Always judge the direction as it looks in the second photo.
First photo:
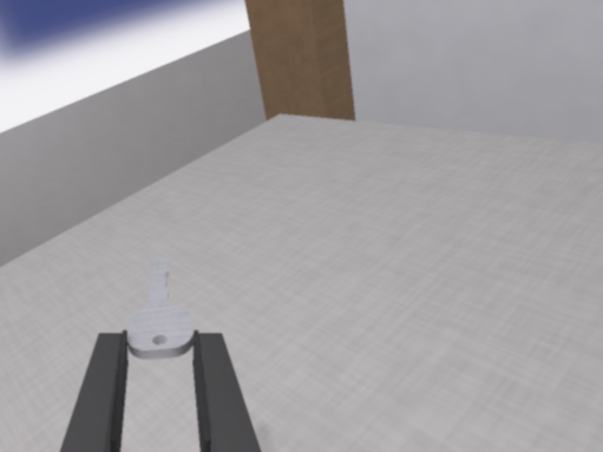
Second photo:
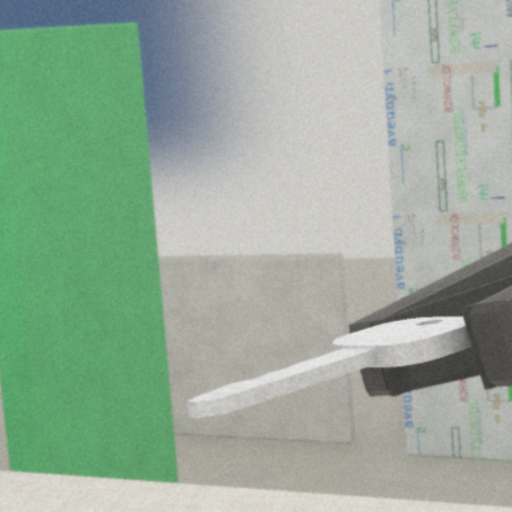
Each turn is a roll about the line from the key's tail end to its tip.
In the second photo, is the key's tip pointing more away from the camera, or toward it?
toward
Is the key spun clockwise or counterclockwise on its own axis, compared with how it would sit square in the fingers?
clockwise
